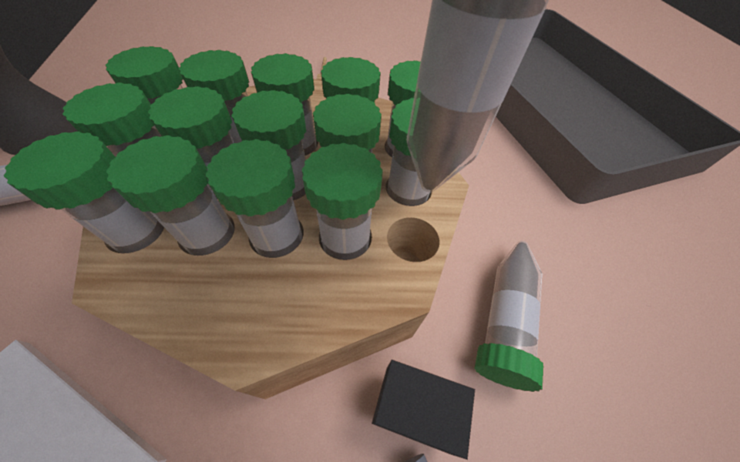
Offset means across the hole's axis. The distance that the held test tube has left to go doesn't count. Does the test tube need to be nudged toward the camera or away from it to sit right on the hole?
Away from it
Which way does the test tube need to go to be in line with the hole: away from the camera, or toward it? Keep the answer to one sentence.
It needs to go away from the camera.
